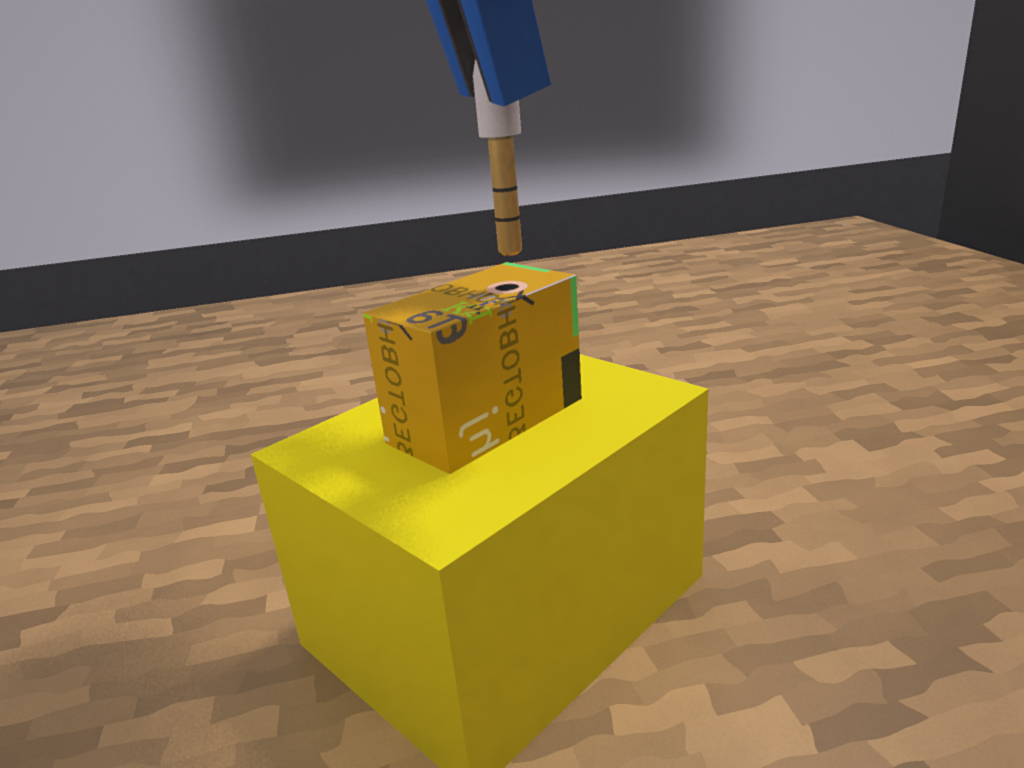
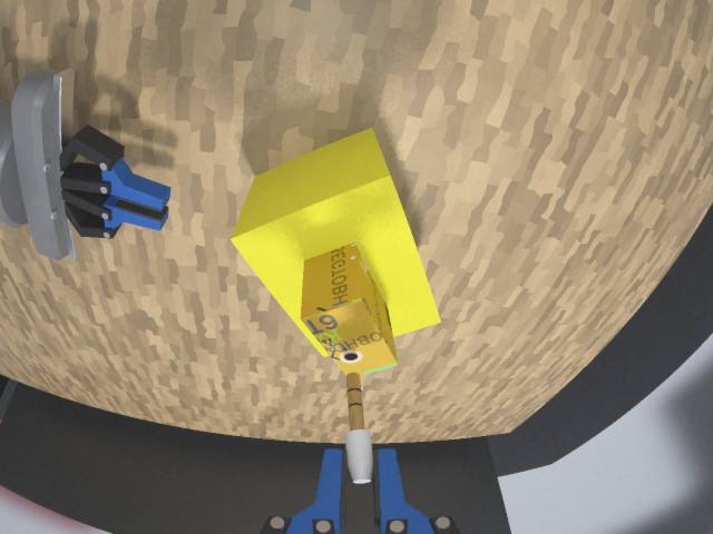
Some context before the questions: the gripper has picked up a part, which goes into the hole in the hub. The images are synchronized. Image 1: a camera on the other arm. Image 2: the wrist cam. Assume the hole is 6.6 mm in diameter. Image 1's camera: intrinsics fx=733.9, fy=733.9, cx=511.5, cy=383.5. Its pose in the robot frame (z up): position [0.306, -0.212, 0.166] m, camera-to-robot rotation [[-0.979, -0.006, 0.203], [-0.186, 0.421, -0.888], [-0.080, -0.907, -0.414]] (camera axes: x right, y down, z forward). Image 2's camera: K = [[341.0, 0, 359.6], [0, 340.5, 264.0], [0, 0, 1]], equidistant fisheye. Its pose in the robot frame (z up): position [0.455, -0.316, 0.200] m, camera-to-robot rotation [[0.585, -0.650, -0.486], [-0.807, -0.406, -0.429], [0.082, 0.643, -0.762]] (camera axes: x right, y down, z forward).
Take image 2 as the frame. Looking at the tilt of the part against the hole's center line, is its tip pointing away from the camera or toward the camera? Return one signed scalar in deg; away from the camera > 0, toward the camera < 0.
0.3
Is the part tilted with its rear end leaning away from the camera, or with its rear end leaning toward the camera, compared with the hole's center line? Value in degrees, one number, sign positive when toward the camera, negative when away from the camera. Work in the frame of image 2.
0.3
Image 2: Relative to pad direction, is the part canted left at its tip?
yes
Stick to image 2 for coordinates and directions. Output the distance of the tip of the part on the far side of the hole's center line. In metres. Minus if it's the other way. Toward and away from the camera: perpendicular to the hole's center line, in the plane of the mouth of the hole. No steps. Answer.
0.002
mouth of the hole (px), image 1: (507, 287)
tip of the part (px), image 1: (510, 253)
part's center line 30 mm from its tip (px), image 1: (500, 134)
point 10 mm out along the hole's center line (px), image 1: (503, 250)
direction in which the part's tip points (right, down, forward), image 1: [0.09, 0.91, 0.42]
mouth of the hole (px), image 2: (350, 356)
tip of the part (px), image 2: (352, 374)
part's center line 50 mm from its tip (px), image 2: (361, 479)
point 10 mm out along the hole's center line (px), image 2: (352, 374)
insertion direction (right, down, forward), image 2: [-0.08, -0.64, 0.76]
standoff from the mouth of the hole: 0.009 m
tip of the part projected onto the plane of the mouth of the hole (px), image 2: (351, 358)
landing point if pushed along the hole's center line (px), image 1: (513, 285)
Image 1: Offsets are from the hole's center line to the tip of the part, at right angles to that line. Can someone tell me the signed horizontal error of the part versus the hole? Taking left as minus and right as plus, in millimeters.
+2 mm
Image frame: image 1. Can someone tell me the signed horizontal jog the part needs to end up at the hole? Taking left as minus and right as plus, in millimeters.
-2 mm
